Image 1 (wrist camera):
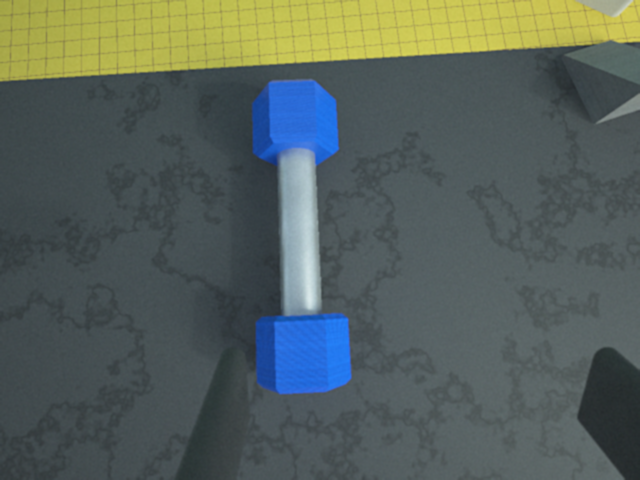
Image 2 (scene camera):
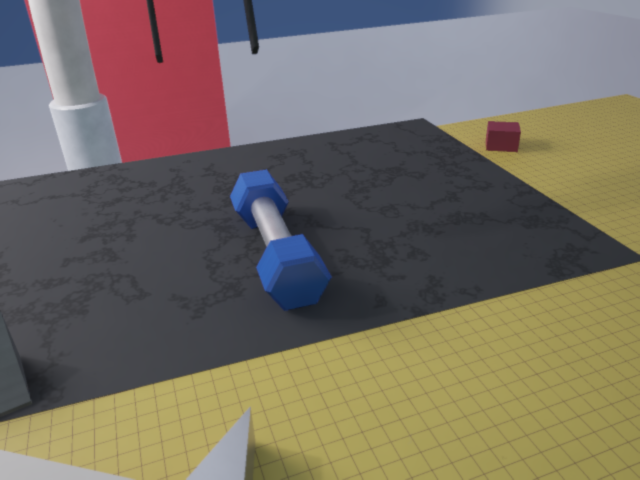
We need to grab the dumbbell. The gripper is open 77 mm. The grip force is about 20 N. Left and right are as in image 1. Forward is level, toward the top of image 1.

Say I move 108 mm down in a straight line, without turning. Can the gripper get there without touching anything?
Yes.
